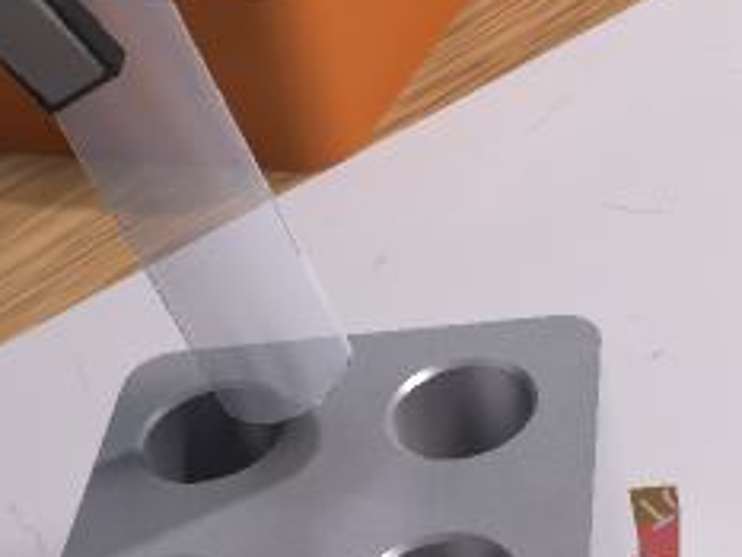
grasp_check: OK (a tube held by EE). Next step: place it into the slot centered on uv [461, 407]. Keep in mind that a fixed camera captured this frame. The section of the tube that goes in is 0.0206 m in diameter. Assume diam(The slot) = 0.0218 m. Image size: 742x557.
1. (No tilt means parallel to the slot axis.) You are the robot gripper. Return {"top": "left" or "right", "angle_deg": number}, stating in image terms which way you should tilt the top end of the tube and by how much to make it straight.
{"top": "right", "angle_deg": 10}
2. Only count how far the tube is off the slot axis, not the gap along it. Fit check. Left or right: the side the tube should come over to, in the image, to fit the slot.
Right
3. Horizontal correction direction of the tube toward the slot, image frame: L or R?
R
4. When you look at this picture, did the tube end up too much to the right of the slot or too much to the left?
left
